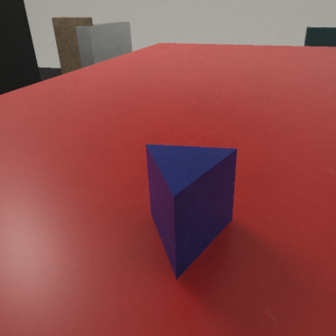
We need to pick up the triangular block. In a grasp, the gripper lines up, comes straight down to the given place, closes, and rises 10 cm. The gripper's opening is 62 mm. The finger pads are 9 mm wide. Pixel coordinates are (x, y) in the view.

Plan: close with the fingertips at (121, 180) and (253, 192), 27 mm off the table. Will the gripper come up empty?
No.
